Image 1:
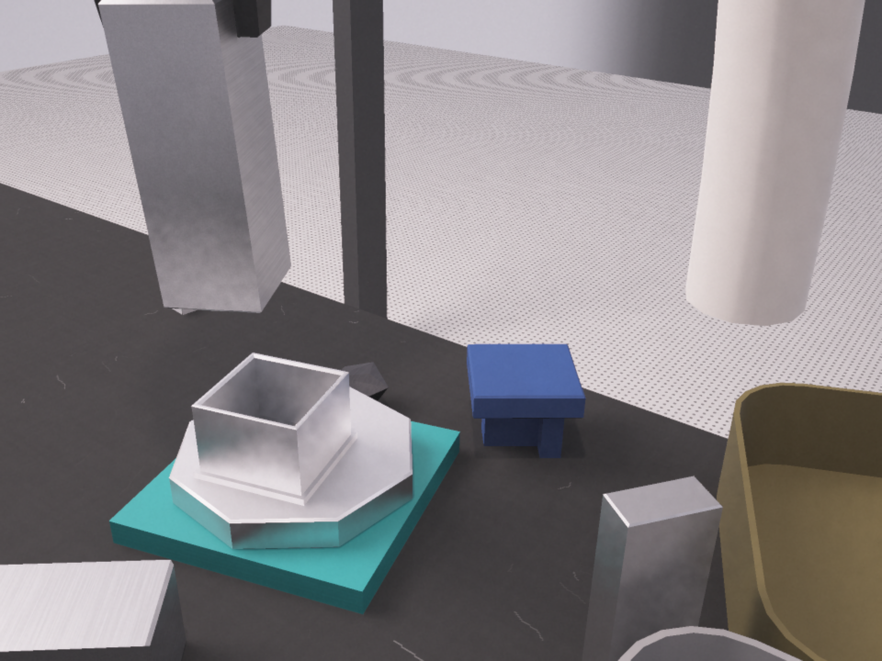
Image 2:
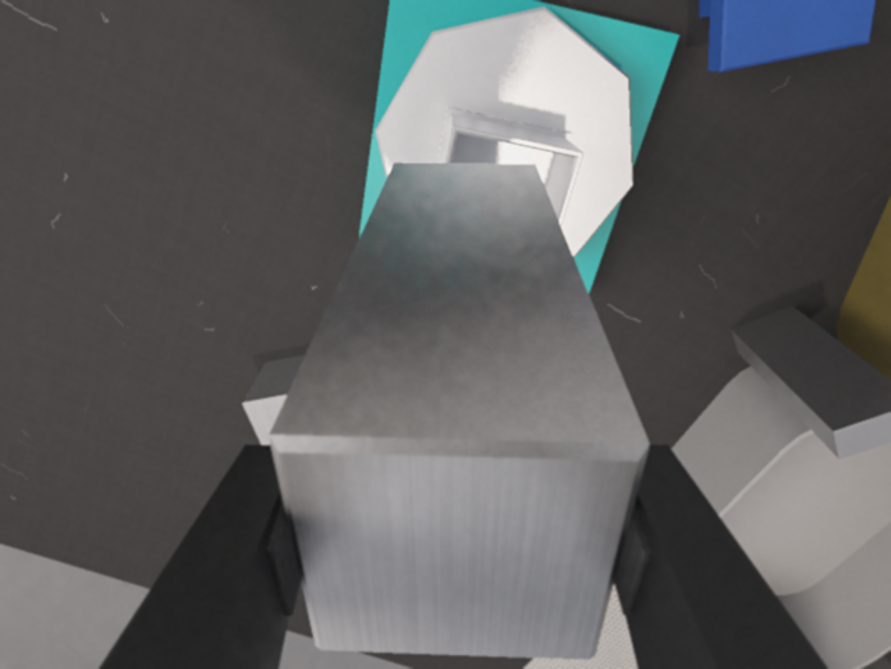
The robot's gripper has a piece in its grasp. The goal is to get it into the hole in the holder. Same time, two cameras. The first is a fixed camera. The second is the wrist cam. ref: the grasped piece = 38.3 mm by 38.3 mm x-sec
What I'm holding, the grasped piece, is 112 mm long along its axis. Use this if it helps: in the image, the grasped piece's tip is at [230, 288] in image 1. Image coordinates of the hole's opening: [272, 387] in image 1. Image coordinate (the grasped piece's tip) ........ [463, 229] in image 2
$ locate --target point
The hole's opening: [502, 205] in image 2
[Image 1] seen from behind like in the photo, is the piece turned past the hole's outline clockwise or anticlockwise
anticlockwise

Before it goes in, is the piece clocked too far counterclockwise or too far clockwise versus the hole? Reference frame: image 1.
counterclockwise

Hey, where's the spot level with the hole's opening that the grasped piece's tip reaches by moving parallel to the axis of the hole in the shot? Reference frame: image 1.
[240, 379]

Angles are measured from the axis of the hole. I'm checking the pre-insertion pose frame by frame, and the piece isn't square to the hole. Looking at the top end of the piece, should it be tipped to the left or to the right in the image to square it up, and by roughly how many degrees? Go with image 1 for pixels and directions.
To the right, about 3°

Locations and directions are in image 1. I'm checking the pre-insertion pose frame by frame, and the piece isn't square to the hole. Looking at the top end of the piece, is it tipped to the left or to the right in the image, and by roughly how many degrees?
To the left, about 3°

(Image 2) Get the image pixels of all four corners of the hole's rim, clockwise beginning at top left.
[457, 133], [575, 158], [542, 269], [434, 248]

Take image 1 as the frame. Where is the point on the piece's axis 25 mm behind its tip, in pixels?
[220, 230]

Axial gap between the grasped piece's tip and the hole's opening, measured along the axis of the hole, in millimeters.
41.8 mm

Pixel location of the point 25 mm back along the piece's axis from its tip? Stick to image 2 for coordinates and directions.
[462, 264]

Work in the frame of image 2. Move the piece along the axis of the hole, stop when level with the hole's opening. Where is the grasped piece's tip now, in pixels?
[460, 194]

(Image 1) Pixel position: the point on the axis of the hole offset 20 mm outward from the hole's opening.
[269, 345]

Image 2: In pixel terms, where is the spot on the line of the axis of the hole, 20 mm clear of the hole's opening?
[507, 221]

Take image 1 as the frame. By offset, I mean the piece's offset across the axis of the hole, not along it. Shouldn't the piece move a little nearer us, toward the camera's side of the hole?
Yes

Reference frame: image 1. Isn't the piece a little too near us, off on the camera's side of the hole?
No

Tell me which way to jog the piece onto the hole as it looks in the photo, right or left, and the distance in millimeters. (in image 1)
Right, 12.8 millimeters

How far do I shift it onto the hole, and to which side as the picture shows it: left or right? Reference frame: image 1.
12.8 mm to the right

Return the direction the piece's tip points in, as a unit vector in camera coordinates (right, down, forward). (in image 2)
[0.04, -0.52, 0.85]

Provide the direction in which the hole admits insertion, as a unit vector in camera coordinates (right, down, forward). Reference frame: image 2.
[0.00, -0.47, 0.88]

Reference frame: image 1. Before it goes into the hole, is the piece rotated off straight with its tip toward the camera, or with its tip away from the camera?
It's rotated with its tip away from the camera.

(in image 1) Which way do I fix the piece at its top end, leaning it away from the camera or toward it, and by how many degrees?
Away from the camera, 2°

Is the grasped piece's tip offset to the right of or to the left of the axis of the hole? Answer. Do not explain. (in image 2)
left

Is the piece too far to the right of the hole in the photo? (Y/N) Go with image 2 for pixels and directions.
N
